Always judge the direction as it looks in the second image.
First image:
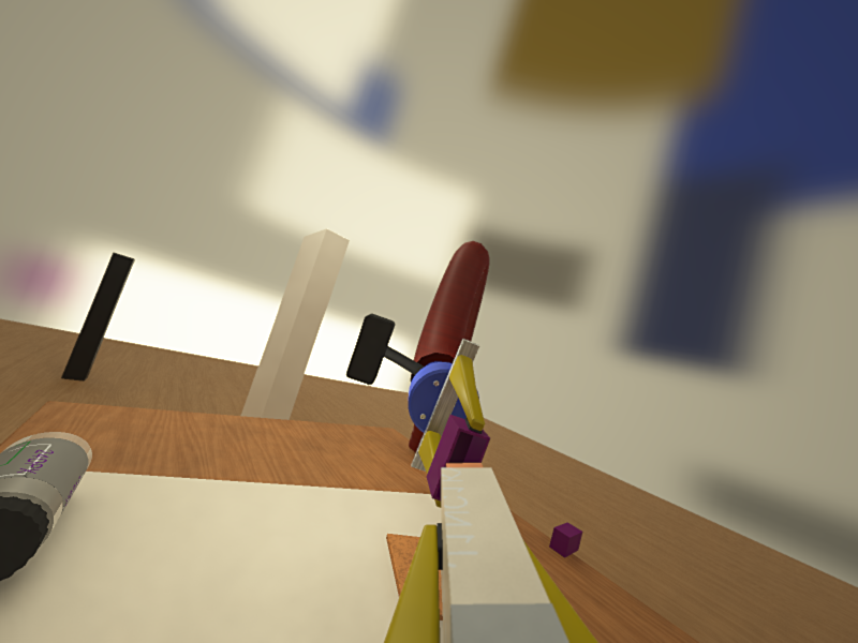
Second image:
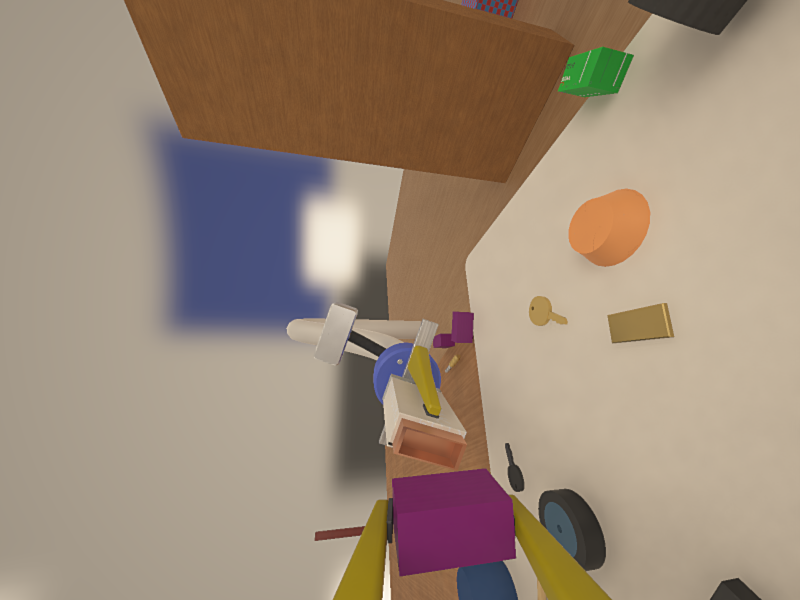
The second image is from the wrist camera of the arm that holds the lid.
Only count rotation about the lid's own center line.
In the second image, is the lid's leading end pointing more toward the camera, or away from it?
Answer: away

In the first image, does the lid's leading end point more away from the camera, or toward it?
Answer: toward
